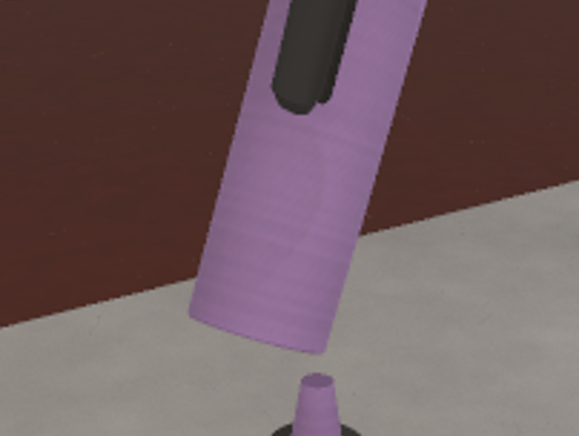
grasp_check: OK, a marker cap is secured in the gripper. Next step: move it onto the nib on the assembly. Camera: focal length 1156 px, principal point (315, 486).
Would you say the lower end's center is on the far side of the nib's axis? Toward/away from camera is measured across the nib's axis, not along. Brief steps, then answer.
Lower end at (255, 334), nib at (317, 380)
Gap along the axis ≈ 4.1 mm
Pushed straight on, it lands at (256, 366)
Its miss has a component of 13.5 px to the far side
Scale that way ≈ 3.9 px/mm
Offset = 13.5 / 3.9 = 3.5 mm
=> yes

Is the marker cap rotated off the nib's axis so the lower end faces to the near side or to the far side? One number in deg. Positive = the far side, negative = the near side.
-20

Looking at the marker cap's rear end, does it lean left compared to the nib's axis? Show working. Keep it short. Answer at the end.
Lower end at (255, 334)
20 mm back along its center line: (304, 158)
If it were straight, that would be at (253, 157)
The difference has a component of 51.0 px right
At about 9.35 px/mm, that's 51.0 / 9.35 = 5.5 mm
Its rear end leans asin(5.5 / 20) = 16° that way, so its lower end points left
=> no

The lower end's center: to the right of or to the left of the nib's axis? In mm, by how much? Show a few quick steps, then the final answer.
Lower end at (255, 334), nib at (317, 380)
Gap along the axis ≈ 4.1 mm
Pushed straight on, it lands at (256, 366)
Its miss has a component of 60.9 px left
Scale that way ≈ 8.78 px/mm
Offset = 60.9 / 8.78 = 6.9 mm
=> left, 6.9 mm
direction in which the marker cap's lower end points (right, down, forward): [-0.28, 0.94, 0.20]
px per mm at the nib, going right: 8.9
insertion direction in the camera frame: [-0.01, 0.85, 0.53]
